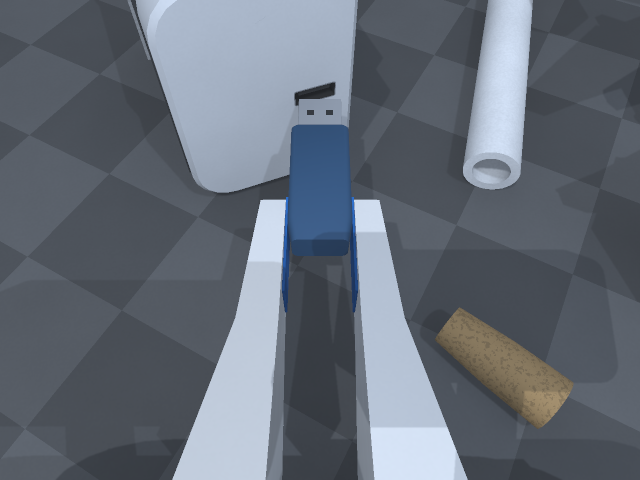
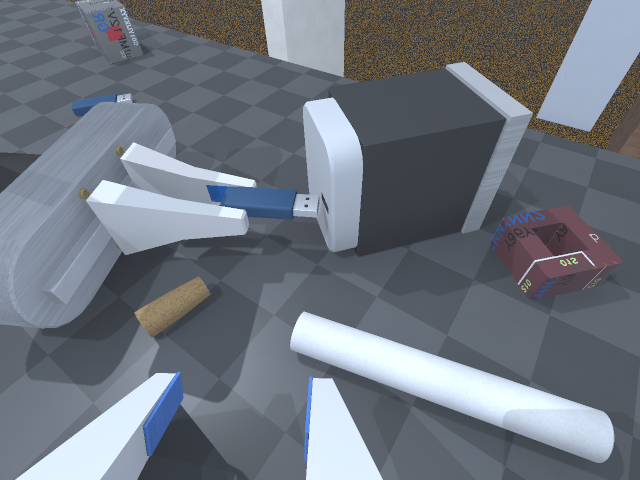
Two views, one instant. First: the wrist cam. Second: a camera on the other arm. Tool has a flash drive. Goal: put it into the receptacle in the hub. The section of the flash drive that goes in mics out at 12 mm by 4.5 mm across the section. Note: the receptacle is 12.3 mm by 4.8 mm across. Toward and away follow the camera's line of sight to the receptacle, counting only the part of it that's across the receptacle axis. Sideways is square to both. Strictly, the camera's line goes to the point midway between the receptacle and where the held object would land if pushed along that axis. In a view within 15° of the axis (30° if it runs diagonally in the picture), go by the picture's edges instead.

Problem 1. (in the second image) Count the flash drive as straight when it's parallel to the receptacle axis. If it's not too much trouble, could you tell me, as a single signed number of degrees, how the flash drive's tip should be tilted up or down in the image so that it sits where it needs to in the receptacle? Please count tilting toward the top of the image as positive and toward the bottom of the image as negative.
+16°
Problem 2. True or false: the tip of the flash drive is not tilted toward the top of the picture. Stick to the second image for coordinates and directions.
True
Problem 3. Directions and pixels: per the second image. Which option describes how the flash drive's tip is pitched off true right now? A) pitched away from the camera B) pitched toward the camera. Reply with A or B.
B
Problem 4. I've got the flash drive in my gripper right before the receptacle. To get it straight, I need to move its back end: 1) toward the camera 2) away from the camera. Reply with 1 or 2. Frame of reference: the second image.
1
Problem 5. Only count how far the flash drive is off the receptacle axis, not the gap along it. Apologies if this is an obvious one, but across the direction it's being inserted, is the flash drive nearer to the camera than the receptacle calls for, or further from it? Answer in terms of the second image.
further
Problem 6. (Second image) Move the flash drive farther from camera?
No
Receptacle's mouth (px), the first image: [315, 93]
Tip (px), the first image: [320, 104]
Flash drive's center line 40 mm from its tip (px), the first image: [320, 218]
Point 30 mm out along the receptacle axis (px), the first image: [357, 168]
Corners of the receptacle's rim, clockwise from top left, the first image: [294, 92], [334, 81], [334, 94], [295, 105]
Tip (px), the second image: [318, 206]
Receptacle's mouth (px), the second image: [325, 203]
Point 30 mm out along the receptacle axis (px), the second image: [266, 216]
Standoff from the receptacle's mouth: 3.6 mm
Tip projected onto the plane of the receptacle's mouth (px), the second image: [325, 204]
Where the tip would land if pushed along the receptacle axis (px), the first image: [315, 96]
